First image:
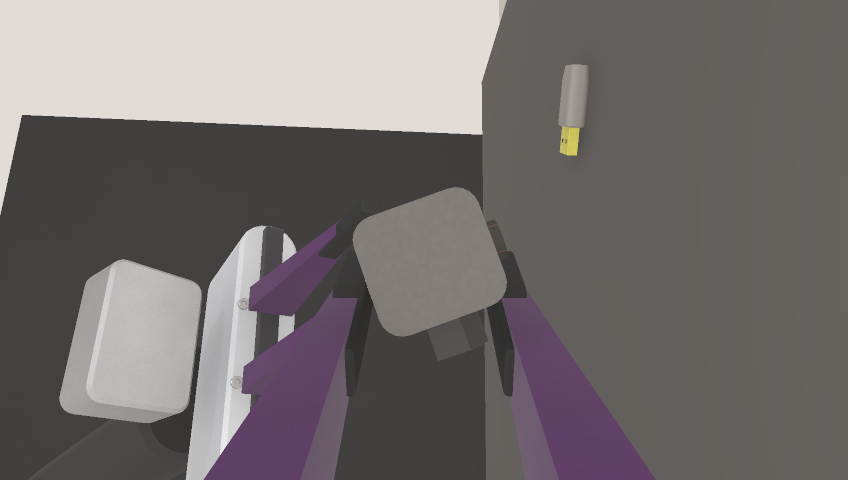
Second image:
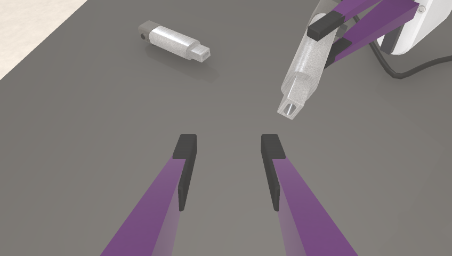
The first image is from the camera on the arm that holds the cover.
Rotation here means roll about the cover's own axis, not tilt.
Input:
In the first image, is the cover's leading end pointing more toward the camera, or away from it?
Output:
Away
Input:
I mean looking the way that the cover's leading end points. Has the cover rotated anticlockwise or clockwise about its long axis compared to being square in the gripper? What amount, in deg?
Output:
Anticlockwise, 20°
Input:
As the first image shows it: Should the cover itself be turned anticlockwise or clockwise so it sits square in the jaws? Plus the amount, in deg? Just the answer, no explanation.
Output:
Clockwise, 20°
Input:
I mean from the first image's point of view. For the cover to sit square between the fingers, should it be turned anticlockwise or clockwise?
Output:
Clockwise
